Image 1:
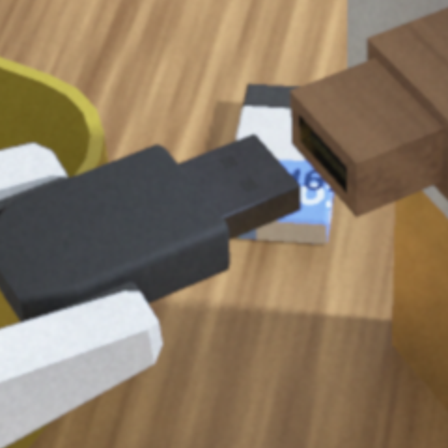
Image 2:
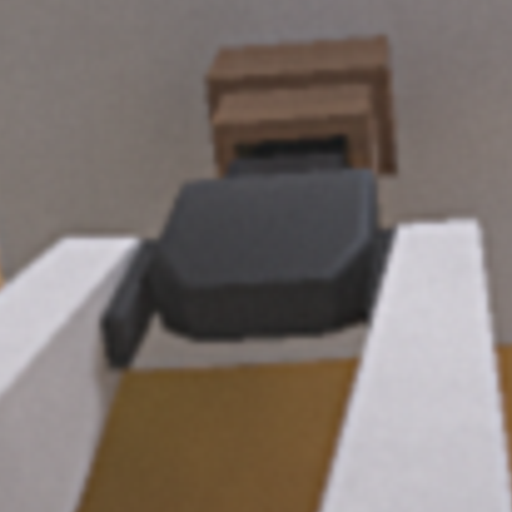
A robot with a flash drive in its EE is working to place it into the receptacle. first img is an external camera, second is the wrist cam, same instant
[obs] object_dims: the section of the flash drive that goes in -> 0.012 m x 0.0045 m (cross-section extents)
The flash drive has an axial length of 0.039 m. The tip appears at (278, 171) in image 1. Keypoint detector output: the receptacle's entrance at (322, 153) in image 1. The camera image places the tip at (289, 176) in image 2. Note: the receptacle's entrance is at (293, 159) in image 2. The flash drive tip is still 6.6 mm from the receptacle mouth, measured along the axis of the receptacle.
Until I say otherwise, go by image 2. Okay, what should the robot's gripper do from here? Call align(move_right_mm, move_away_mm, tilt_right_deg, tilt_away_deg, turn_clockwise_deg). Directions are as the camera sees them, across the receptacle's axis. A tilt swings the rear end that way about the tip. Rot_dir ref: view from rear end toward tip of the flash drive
align(0.0, 0.1, 0, 0, 0)
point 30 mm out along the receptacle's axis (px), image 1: (114, 237)
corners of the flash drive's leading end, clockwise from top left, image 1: (255, 131), (301, 184), (302, 211), (256, 157)
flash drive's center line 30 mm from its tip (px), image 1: (66, 257)
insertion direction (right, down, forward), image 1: [0.86, -0.38, 0.33]
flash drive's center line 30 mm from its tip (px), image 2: (267, 276)
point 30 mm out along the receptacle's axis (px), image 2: (271, 252)
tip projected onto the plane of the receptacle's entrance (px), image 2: (293, 159)
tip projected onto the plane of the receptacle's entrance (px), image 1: (322, 153)
